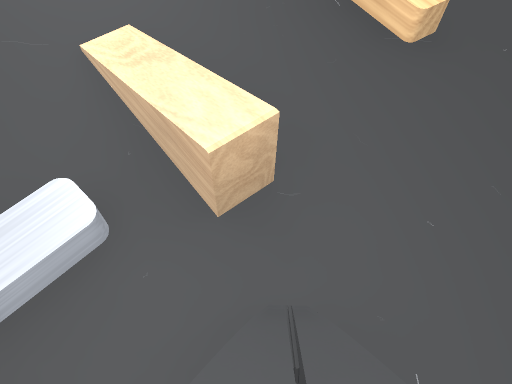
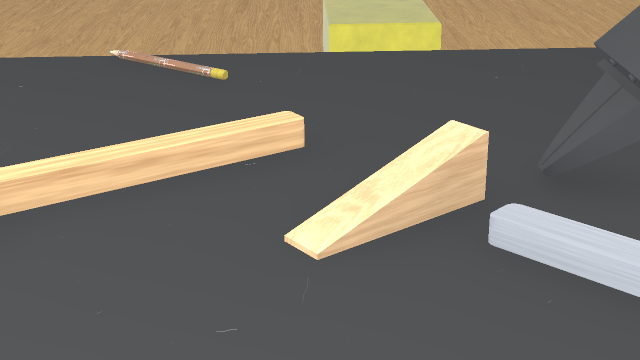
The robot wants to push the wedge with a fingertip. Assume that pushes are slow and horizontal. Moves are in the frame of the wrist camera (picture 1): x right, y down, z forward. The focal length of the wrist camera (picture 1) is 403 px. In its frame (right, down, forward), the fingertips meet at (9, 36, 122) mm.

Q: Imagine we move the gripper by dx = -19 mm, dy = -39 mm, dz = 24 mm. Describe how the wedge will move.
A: It slides along with almost no turn.
